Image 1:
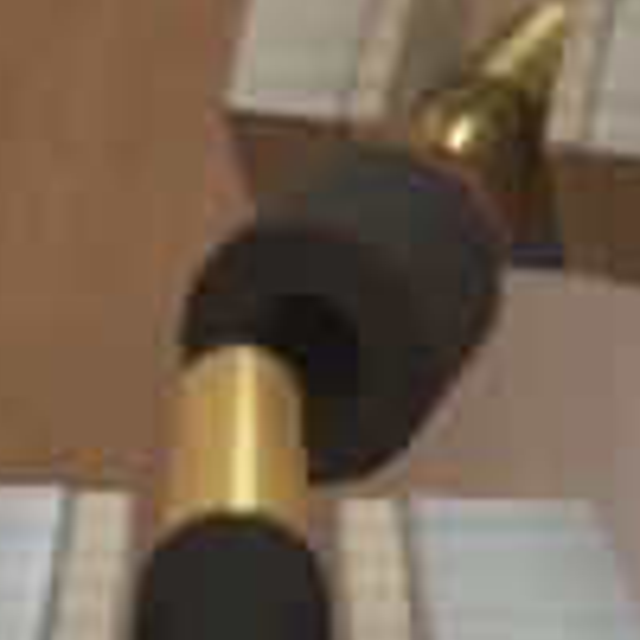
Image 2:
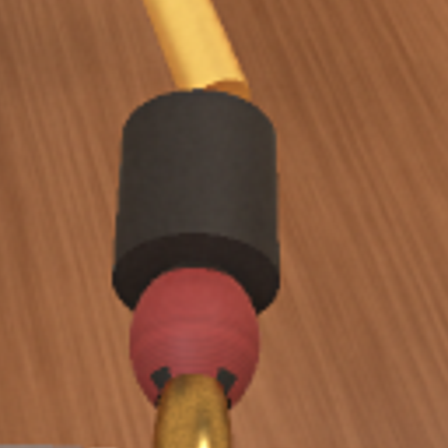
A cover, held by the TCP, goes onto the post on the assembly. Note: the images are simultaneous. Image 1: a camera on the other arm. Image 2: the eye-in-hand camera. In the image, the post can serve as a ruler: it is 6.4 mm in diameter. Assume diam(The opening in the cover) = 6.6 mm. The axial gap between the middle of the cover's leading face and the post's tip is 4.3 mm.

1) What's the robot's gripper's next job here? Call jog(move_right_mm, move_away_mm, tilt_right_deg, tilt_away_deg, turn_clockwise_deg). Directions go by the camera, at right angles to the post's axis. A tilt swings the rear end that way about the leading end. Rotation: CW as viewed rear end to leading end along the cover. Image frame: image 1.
jog(-3.4, 1.2, -19, -1, 0)
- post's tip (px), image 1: (238, 408)
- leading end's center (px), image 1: (303, 353)
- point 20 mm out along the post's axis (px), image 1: (242, 277)
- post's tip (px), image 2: (219, 103)
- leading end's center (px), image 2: (199, 137)
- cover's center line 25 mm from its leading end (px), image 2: (193, 393)
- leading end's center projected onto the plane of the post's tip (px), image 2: (185, 101)
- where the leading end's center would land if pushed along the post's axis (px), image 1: (305, 384)
